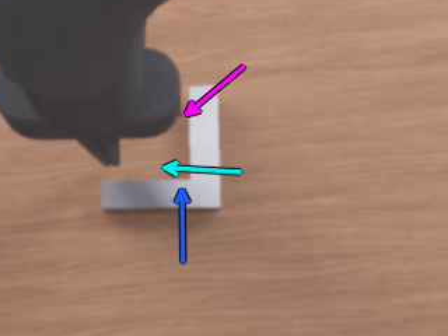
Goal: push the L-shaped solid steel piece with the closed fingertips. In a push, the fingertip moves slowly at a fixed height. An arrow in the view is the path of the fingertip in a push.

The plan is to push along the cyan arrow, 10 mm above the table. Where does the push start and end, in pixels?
From (239, 172) to (165, 167)

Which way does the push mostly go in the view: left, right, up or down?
left

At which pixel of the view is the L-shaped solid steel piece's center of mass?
(180, 169)

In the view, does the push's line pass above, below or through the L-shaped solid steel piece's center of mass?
Through it

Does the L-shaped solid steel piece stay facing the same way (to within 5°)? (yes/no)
yes
